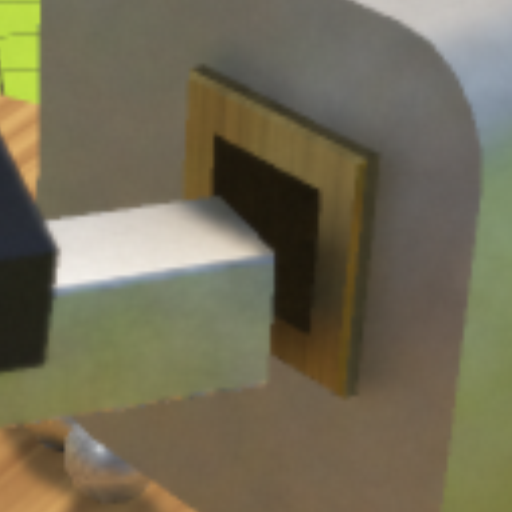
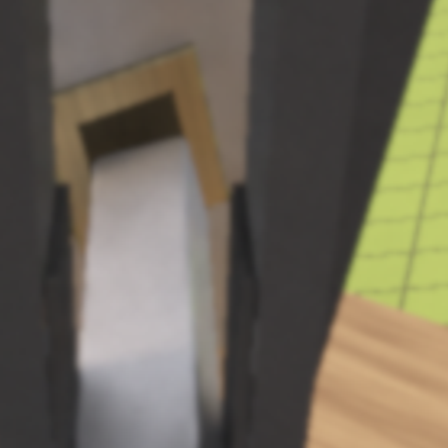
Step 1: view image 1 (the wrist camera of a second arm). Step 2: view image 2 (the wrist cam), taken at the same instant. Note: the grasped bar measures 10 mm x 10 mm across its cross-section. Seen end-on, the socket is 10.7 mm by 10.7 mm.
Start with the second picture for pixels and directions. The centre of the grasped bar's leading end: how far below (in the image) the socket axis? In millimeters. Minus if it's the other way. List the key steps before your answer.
Tip at x=151, y=191, socket at x=137, y=155
Gap along the axis ≈ 1.6 mm
Pushed straight in, it lands at x=147, y=186
Its miss has a component of 32.3 px toward the bottom of the picture
Scale that way ≈ 9.24 px/mm
Offset = 32.3 / 9.24 = 3.5 mm
=> 3.5
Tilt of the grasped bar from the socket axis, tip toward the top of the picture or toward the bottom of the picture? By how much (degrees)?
Up, 4 degrees
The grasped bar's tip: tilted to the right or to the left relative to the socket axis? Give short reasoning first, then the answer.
Tip at x=151, y=191
30 mm back along its center line: x=151, y=339
If it were straight, that would be at x=246, y=311
The difference has a component of 90.9 px to the left
At about 10.87 px/mm, that's 90.9 / 10.87 = 8.4 mm
Its tail end leans asin(8.4 / 30) = 16° that way, so its tip points to the right
=> Right
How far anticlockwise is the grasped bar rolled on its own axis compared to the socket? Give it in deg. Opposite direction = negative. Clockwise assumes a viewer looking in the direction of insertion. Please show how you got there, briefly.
Across its tip, its midline runs from x=105, y=203 to x=197, y=180
Matched to the socket, that would run from x=105, y=202 to x=197, y=181
So it's rolled about 1° anticlockwise
=> 1
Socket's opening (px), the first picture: x=261, y=234
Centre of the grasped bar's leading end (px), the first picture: x=240, y=289
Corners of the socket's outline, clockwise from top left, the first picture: x=214, y=133, x=321, y=190, x=309, y=336, x=206, y=274
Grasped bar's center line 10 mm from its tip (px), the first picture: x=101, y=311
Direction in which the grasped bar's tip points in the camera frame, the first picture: [0.95, -0.17, 0.27]
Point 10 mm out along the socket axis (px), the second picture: x=165, y=188
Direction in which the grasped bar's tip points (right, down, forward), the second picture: [0.00, -0.64, 0.77]
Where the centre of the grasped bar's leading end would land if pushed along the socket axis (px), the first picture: x=259, y=283
